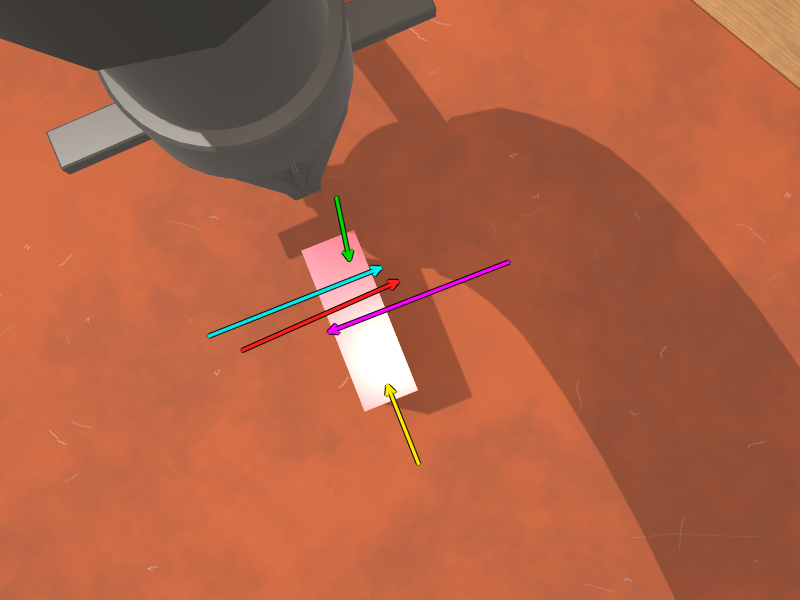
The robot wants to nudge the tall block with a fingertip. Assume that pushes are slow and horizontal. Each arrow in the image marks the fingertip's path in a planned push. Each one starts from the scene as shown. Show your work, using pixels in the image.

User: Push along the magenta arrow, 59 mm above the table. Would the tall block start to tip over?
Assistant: Center of mass: (364, 325)
Path: (508, 262) to (329, 331)
The push is 59 mm up, and the edge of the base is 9 mm past the center of mass.
Tipping takes table friction over about 0.2, and most tables have more.
Answer: Yes.

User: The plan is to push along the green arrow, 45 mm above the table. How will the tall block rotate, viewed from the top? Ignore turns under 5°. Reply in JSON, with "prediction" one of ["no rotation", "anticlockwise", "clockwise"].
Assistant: Center of mass: (364, 325)
Path: (336, 197) to (349, 259)
The line of the push goes through the center of mass.
That leaves almost no lever to turn it.
Answer: {"prediction": "no rotation"}
